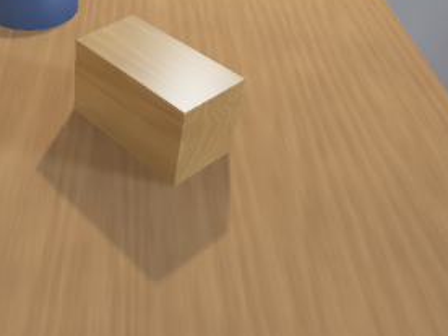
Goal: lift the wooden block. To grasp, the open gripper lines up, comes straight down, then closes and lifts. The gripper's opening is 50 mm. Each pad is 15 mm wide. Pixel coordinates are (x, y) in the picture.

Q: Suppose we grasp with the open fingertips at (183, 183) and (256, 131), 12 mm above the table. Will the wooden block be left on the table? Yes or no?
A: No
